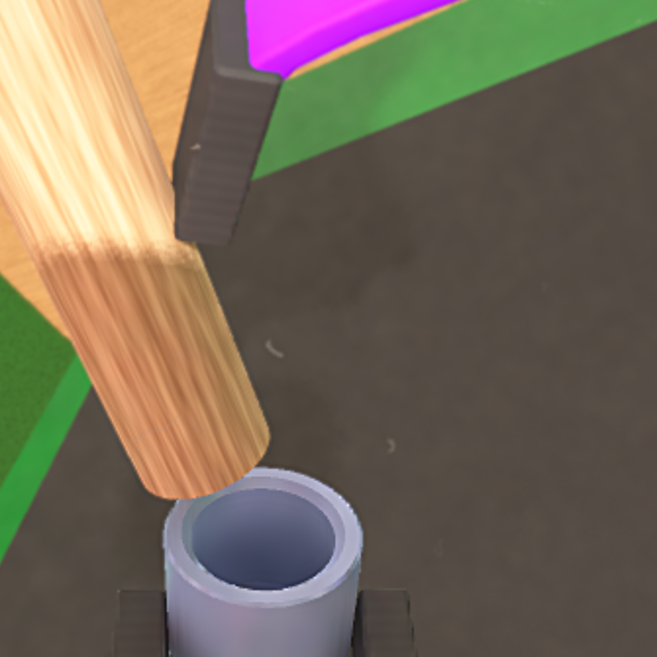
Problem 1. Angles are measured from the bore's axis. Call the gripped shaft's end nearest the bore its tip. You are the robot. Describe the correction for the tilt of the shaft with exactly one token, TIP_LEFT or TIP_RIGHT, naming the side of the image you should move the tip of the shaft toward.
TIP_LEFT
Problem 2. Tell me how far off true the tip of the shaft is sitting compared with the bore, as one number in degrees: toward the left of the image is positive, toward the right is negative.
-19°
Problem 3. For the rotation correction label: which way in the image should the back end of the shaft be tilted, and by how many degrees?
Right, 19°
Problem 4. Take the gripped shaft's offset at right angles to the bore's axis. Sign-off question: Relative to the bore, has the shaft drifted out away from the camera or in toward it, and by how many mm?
Out away from the camera, 7 mm
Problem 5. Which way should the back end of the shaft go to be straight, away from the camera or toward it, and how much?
Toward the camera, 2 degrees.
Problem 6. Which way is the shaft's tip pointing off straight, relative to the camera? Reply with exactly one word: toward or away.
toward
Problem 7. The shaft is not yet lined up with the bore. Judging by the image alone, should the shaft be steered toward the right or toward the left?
Toward the right
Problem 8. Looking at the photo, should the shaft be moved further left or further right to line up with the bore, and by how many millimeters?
Further right, 7 mm
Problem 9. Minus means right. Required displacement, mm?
-7 mm
